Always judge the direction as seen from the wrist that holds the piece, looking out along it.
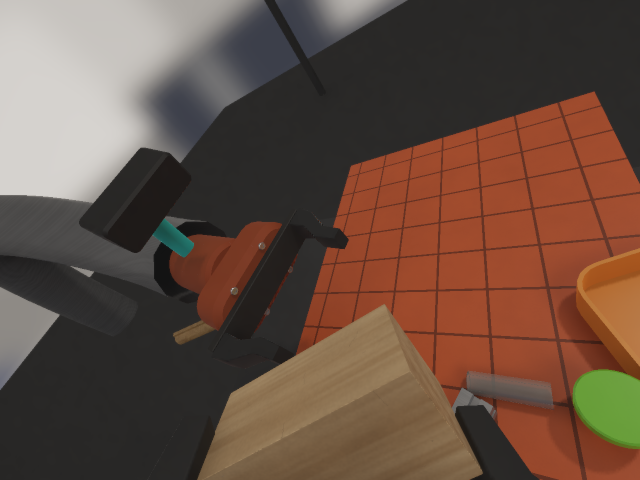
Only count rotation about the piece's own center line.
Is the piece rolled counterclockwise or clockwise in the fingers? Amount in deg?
counterclockwise, 32 deg

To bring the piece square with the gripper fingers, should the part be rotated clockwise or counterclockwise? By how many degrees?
clockwise, 32 deg

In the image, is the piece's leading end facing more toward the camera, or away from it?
away
